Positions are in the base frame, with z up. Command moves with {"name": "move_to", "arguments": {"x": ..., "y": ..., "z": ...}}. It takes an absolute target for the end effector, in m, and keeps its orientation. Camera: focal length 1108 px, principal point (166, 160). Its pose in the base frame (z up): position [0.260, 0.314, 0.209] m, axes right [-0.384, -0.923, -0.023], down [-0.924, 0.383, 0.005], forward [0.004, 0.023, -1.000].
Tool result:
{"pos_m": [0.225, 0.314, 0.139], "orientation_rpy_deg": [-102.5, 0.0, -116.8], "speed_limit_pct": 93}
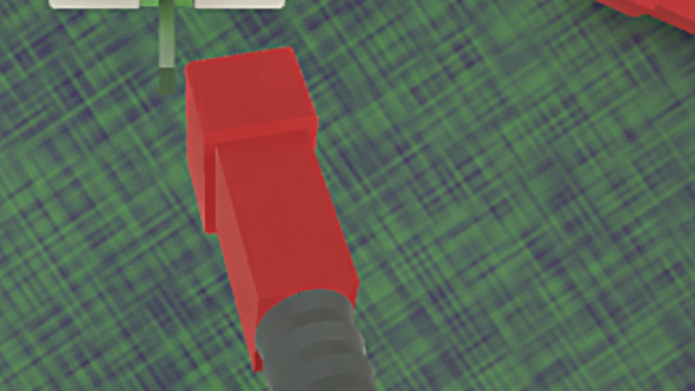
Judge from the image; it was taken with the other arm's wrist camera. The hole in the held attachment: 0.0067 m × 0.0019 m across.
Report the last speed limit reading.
93%
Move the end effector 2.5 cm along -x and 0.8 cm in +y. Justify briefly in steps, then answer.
Now at [0.225, 0.314, 0.139]
Move by [-0.025, 0.008, 0.000]
x: 0.225 - 0.025 = 0.200
y: 0.314 + 0.008 = 0.322
z: 0.139 + 0.000 = 0.139
Final answer: {"name": "move_to", "arguments": {"x": 0.200, "y": 0.322, "z": 0.139}}
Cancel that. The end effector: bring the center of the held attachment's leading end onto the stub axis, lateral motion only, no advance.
{"name": "move_to", "arguments": {"x": 0.226, "y": 0.320, "z": 0.136}}
